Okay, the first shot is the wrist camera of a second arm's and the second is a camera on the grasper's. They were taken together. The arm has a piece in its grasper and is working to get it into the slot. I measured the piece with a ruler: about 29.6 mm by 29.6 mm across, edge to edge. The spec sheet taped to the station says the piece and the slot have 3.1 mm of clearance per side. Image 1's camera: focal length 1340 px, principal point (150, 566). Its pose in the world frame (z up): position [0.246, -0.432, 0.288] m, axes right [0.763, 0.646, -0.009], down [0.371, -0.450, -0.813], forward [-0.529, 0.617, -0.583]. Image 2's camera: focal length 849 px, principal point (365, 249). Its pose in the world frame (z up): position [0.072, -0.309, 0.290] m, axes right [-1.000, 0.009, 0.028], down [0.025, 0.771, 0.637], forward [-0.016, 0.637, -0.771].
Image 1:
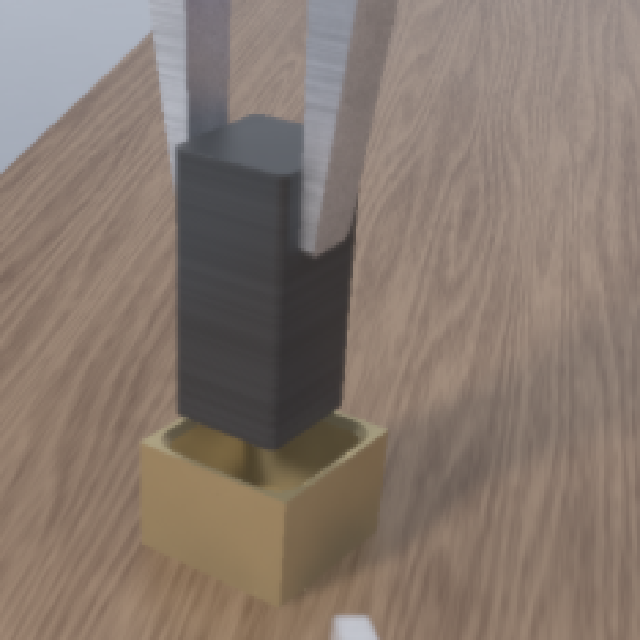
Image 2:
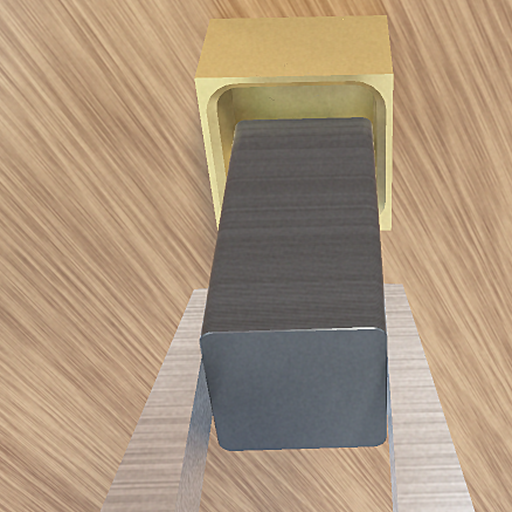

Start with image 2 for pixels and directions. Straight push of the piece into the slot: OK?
Yes. It's lined up and straight, so push it straight in.
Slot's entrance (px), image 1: (265, 435)
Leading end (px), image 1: (259, 408)
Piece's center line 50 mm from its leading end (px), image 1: (267, 207)
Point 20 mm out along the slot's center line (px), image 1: (268, 361)
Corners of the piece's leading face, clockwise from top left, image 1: (172, 413), (247, 368), (346, 404), (273, 453)
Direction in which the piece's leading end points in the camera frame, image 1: [0.01, 0.81, 0.58]
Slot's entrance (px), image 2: (299, 159)
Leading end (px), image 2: (307, 175)
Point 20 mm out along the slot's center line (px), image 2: (296, 211)
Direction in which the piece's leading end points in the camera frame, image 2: [-0.03, -0.63, 0.77]
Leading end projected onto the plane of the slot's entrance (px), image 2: (307, 158)
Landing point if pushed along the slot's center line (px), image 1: (258, 433)
